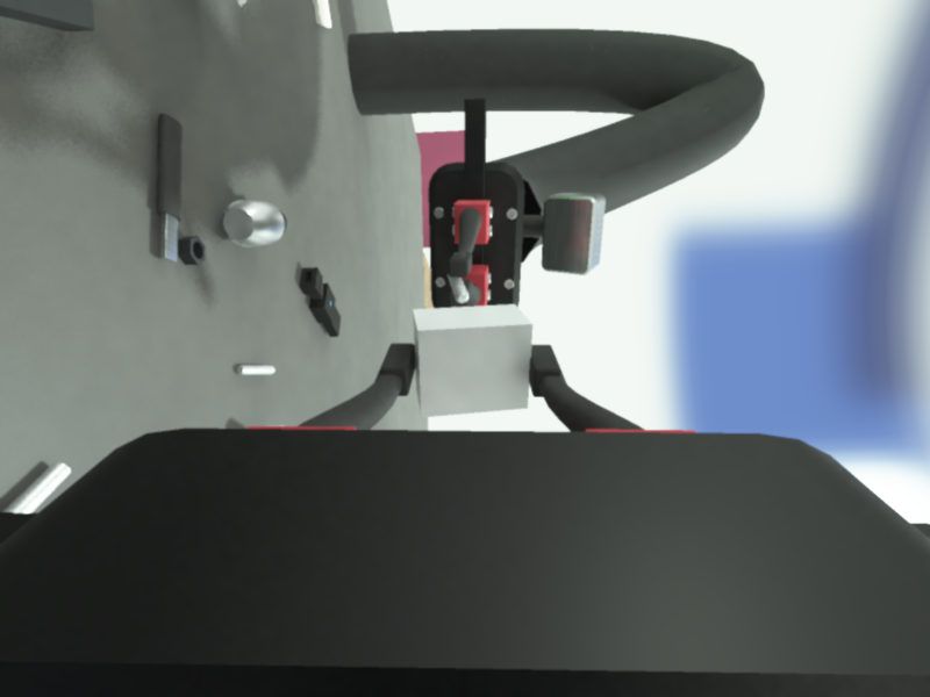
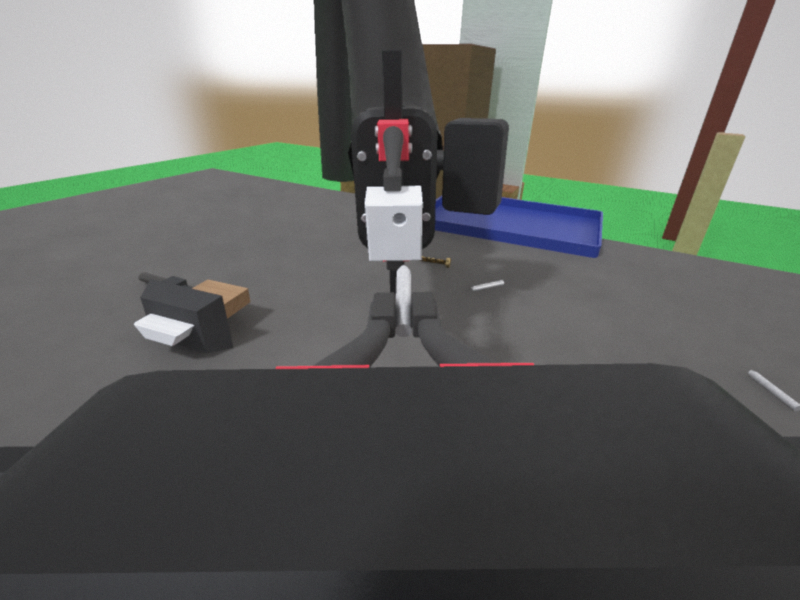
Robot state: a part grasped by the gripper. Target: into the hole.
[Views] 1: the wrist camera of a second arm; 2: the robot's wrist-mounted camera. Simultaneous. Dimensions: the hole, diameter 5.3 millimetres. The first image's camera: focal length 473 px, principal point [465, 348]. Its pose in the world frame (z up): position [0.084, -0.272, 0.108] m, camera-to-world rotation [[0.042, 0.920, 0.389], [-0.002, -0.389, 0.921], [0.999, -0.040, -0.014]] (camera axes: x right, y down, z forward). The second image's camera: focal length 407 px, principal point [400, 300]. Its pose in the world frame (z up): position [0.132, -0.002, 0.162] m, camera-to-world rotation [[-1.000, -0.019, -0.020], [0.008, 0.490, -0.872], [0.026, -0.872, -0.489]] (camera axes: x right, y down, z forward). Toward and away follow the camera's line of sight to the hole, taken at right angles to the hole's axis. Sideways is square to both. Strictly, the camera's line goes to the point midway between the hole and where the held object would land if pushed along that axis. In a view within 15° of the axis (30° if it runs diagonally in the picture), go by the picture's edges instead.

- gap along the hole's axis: 31.7 mm
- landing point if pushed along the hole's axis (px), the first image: [483, 332]
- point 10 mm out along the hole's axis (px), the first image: [480, 324]
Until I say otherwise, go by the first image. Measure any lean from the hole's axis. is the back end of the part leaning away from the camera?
yes
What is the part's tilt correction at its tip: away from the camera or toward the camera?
The tip needs 2° away from the camera.
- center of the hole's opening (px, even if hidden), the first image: [488, 337]
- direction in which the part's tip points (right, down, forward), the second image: [0.01, -0.58, 0.81]
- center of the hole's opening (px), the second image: [399, 219]
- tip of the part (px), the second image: [403, 269]
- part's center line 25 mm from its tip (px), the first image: [455, 280]
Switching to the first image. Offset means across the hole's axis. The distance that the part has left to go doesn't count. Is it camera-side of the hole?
Yes.
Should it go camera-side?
No.
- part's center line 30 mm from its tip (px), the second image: [403, 325]
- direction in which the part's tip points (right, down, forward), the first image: [0.11, 0.37, -0.92]
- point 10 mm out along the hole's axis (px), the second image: [399, 232]
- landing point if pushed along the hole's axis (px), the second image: [402, 222]
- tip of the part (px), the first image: [462, 298]
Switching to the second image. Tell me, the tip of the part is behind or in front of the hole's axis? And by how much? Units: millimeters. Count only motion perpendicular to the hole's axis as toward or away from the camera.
behind, 1.5 mm
